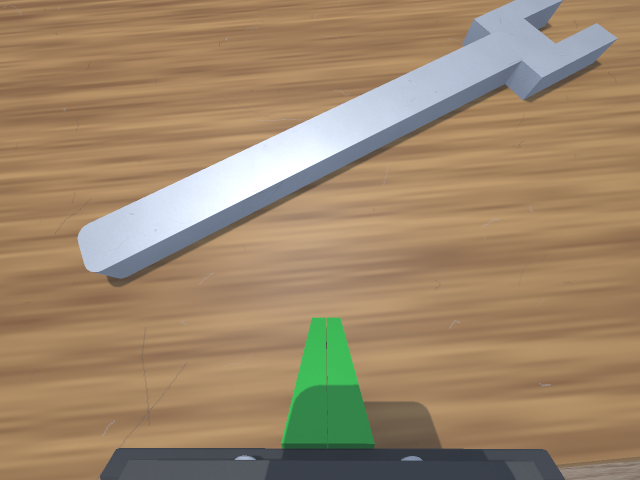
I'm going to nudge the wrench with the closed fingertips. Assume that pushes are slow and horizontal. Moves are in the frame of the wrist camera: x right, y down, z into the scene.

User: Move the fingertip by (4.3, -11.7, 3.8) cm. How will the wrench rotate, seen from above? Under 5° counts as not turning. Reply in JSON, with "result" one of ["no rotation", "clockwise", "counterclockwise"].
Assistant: {"result": "no rotation"}
